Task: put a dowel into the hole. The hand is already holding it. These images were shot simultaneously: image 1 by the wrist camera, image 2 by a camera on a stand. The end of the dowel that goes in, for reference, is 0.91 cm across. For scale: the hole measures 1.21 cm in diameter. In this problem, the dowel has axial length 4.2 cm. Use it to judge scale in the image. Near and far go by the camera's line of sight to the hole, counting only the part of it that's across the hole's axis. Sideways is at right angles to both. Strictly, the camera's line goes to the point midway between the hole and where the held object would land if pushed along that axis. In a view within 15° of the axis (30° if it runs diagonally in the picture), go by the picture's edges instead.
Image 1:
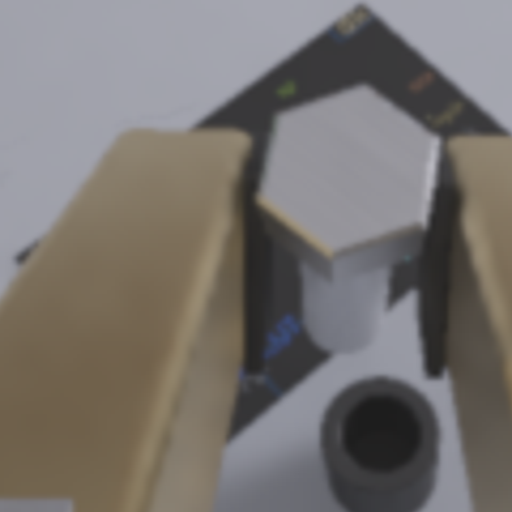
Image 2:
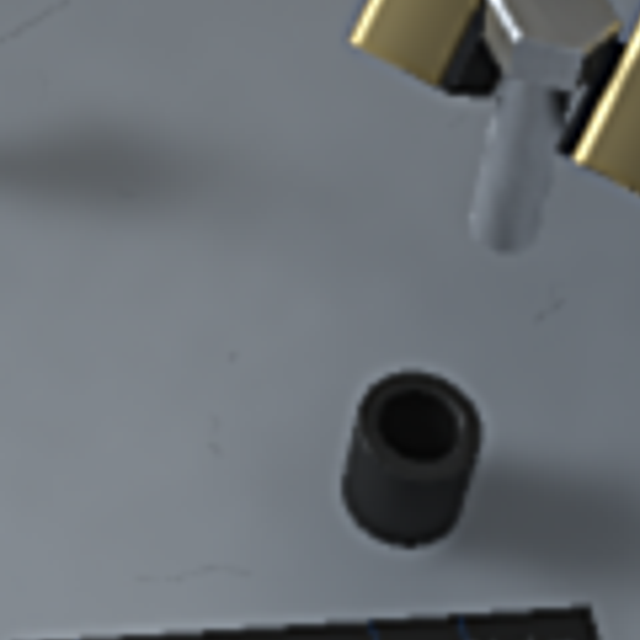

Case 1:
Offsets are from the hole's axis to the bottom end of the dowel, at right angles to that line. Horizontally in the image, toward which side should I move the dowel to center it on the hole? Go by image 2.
The left.

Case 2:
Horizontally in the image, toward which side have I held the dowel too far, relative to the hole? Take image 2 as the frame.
The right.

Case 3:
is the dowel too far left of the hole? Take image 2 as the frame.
no

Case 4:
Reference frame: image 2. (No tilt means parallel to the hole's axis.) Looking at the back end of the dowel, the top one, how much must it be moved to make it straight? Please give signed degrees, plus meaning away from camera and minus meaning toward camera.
-6°
